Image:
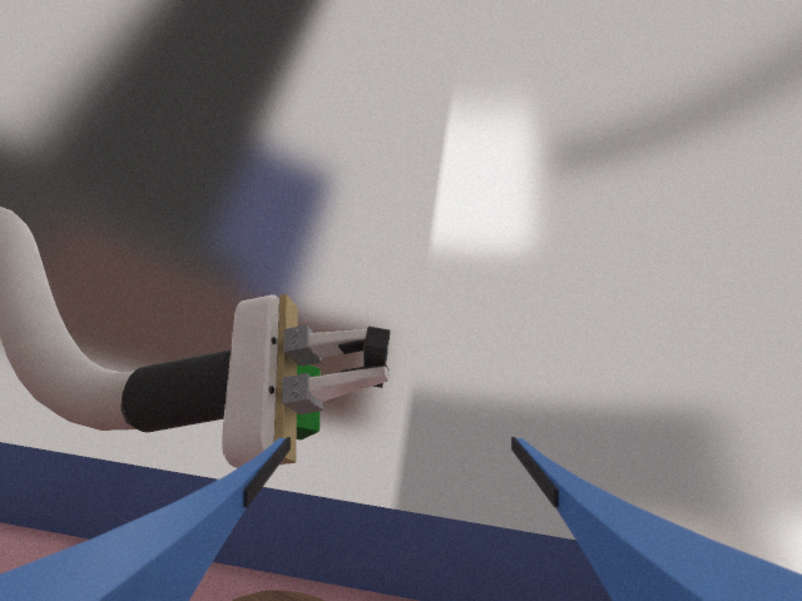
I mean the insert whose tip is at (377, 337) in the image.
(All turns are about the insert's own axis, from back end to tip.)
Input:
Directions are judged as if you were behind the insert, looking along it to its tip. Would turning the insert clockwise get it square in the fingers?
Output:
Yes
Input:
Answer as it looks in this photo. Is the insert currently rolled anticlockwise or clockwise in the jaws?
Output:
Clockwise
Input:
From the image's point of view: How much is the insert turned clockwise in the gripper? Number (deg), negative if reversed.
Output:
16
